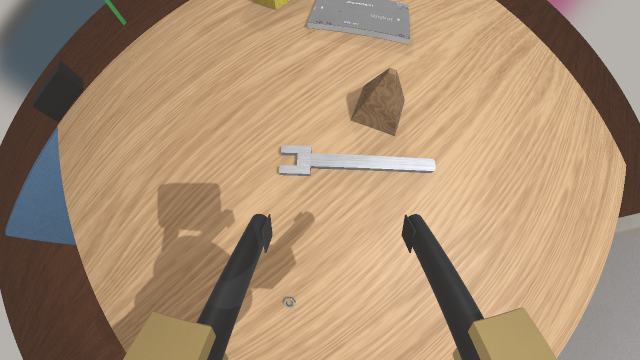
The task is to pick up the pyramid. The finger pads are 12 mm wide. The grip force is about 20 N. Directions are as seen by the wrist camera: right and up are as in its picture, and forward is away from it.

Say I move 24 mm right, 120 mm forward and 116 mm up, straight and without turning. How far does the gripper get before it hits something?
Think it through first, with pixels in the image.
Path of the gripper's tip: [338, 226] to [352, 86]
Height above the table: 116 mm to 29 mm
After 139 mm, a finger hits the pyramid at [393, 94].
Answer: About 139 mm

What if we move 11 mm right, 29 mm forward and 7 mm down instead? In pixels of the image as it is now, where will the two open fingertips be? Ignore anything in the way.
[300, 228] and [404, 227]

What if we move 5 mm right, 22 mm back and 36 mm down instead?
[277, 315] and [423, 311]

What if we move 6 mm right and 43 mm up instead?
[284, 133] and [415, 135]

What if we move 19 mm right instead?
[311, 225] and [437, 223]

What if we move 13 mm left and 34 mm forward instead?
[262, 214] and [364, 215]

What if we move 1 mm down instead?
[271, 226] and [403, 226]

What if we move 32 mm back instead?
[253, 241] and [431, 240]
